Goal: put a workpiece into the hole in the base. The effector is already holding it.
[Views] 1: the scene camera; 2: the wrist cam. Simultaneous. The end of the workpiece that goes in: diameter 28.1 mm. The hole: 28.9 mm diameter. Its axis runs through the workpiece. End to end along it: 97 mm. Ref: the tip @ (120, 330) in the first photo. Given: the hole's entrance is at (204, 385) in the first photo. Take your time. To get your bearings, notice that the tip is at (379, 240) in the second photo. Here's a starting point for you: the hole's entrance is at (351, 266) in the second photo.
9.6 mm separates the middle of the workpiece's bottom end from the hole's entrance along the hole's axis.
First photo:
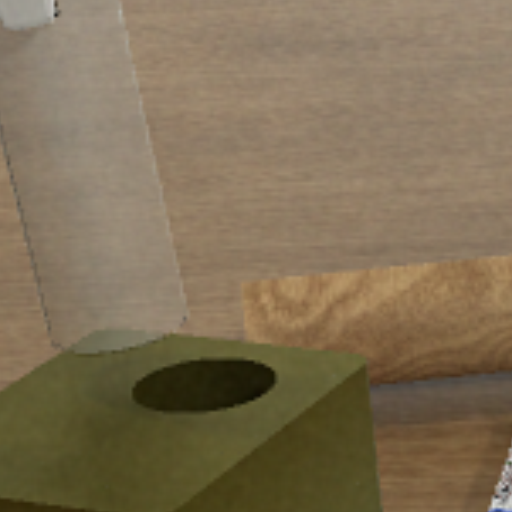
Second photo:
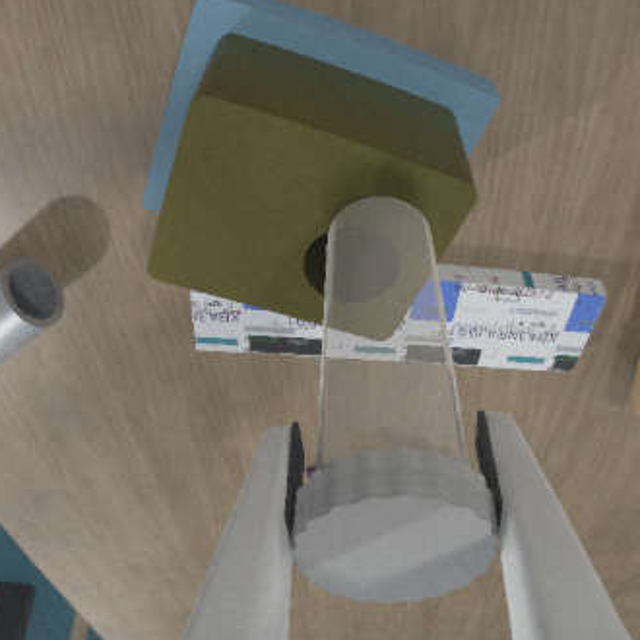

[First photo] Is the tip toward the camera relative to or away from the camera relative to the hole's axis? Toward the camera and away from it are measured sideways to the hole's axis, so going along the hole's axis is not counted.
Away
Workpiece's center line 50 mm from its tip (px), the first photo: (64, 91)
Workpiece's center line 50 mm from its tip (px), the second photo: (386, 366)
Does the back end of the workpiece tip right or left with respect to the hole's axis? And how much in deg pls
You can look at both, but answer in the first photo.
Left, 4.5°
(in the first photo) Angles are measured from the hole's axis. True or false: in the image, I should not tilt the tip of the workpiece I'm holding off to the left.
False
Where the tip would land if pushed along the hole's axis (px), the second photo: (378, 219)
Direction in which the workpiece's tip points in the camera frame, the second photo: [0.02, -0.70, 0.71]
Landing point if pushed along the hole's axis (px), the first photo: (126, 374)
